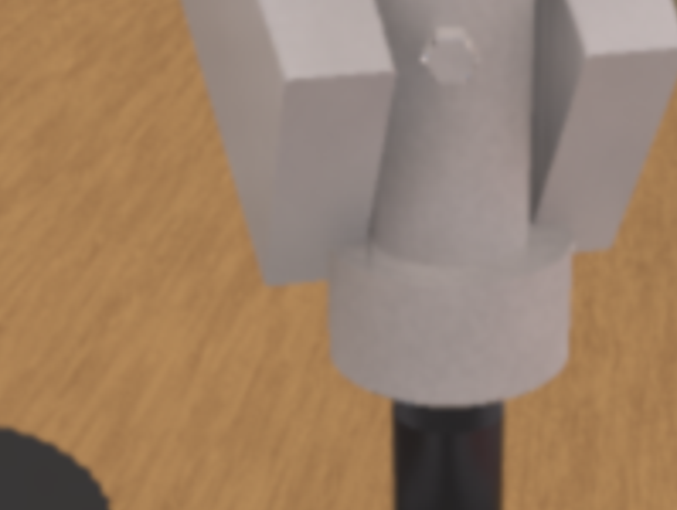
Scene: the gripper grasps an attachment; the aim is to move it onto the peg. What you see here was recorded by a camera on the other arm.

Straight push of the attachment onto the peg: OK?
Yes. It's lined up and straight, so push it straight on.
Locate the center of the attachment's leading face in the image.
(448, 350)
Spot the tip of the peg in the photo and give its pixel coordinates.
(448, 389)
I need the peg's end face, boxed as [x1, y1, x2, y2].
[410, 371, 486, 407]
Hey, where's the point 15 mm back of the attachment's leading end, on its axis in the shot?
(450, 168)
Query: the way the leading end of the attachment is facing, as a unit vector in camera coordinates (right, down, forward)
[-0.01, 0.88, 0.48]
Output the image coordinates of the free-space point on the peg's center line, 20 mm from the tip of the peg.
(450, 147)
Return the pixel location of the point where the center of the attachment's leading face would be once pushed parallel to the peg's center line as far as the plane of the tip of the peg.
(448, 388)
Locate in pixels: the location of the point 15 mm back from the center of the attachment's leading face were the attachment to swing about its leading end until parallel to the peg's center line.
(450, 168)
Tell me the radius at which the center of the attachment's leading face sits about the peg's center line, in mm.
0.0 mm
